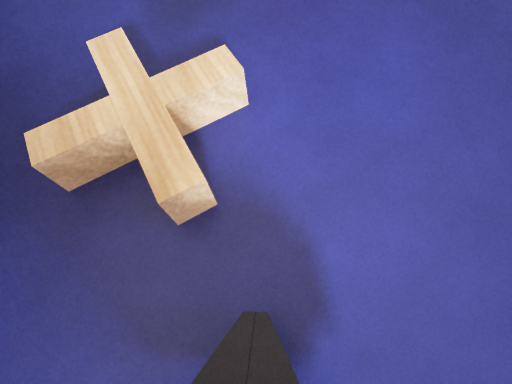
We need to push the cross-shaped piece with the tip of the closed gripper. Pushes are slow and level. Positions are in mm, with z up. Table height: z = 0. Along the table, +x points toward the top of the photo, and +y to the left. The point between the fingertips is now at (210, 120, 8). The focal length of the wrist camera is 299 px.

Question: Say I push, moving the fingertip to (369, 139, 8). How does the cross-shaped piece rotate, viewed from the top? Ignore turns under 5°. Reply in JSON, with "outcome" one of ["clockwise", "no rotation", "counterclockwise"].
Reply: {"outcome": "counterclockwise"}
